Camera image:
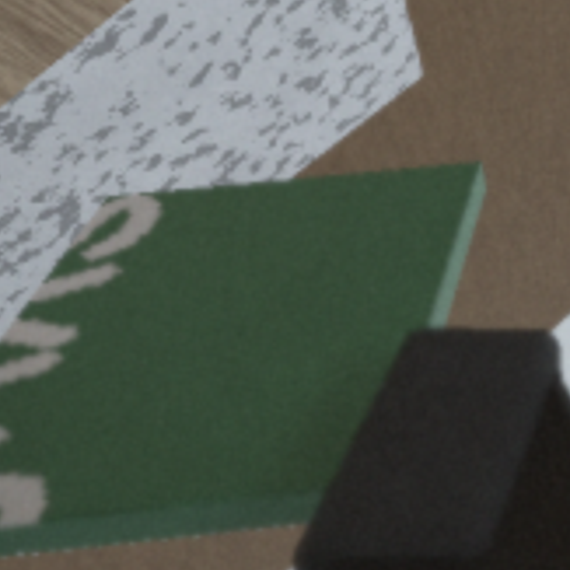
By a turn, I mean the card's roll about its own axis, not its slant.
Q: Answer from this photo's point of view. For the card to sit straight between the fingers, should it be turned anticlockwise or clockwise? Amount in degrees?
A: 4 deg clockwise
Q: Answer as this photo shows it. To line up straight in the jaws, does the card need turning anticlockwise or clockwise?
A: Clockwise
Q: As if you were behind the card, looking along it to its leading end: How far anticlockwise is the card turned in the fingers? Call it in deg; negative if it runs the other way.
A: +4
